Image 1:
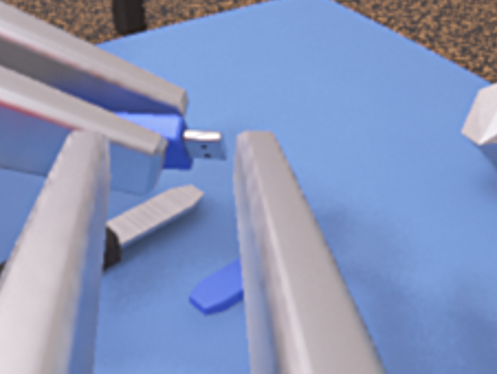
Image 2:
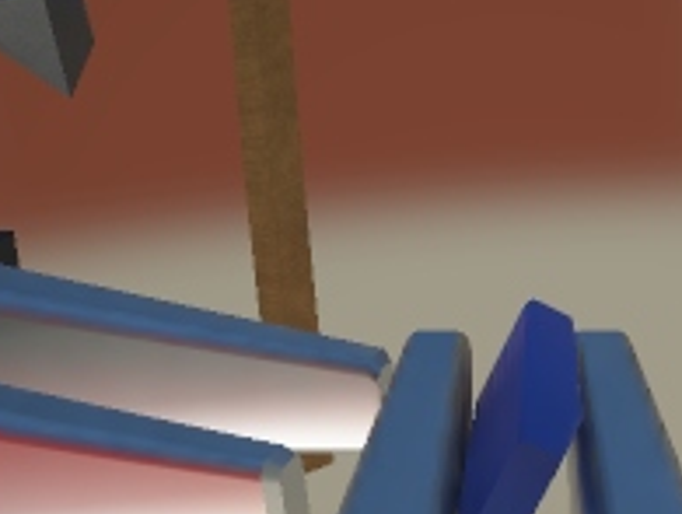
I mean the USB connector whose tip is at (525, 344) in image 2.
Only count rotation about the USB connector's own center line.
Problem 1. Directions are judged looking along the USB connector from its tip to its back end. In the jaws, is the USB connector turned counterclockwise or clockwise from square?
Counterclockwise

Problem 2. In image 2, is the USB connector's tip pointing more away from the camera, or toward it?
Away

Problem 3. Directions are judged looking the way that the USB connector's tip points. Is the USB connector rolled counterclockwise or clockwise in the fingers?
Clockwise
